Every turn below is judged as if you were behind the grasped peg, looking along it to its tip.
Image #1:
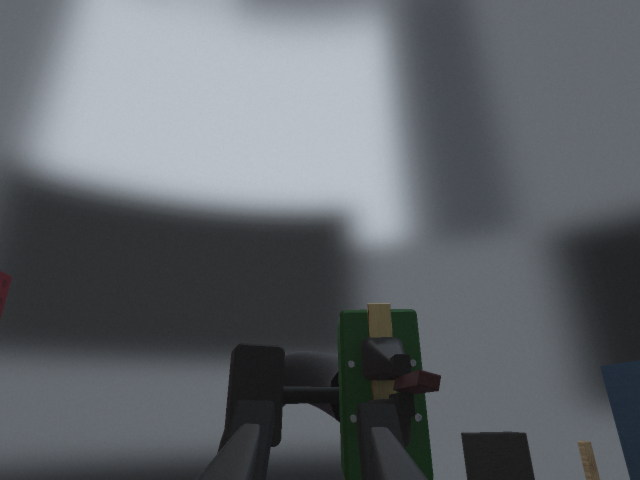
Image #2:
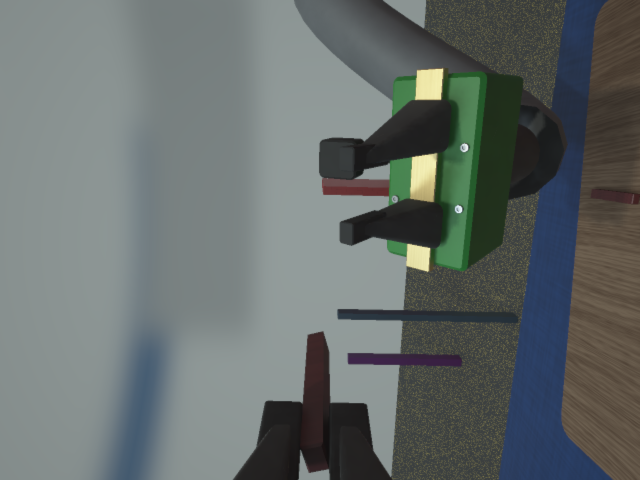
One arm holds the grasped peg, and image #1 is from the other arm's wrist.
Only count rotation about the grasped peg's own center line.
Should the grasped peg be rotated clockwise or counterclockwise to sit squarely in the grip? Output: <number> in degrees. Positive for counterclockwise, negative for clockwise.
-16
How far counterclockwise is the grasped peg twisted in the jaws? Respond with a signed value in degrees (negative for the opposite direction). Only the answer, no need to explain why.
16
